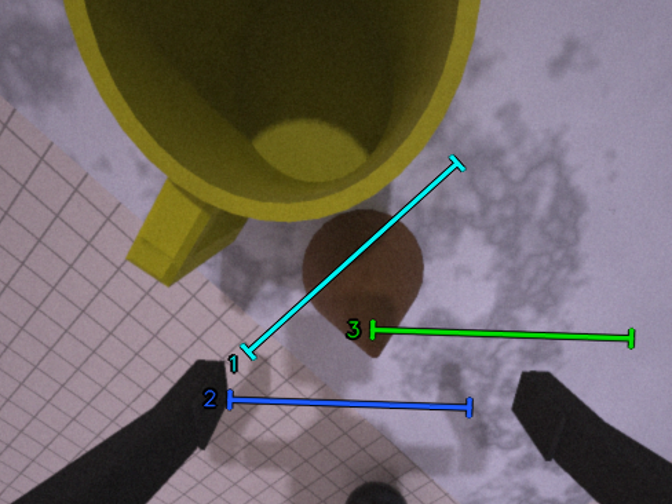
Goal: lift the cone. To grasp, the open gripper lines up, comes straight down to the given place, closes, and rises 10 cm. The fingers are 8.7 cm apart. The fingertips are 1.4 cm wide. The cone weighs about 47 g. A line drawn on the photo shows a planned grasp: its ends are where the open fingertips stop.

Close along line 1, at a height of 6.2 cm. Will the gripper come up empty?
Yes
